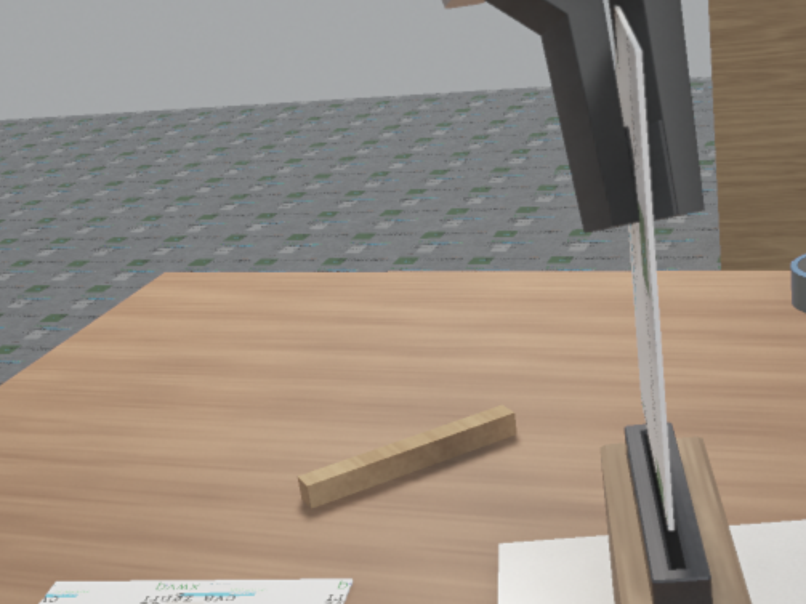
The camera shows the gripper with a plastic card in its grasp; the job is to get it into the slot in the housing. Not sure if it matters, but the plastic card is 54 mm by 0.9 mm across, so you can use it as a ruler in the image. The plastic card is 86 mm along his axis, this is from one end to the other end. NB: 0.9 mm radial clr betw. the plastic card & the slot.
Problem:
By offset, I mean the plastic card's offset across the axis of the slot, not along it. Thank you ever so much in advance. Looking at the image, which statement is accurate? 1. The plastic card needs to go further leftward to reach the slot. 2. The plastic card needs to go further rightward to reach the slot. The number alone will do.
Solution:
2

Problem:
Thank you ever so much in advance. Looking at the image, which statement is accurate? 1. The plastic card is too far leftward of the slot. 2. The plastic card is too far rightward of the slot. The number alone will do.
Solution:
1

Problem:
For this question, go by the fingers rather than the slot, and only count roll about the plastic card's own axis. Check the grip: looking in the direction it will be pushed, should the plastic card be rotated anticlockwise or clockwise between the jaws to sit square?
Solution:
It should be rotated anticlockwise between the jaws.

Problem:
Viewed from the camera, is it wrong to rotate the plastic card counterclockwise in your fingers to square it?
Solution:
No

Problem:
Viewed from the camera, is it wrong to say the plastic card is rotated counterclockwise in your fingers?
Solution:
Yes
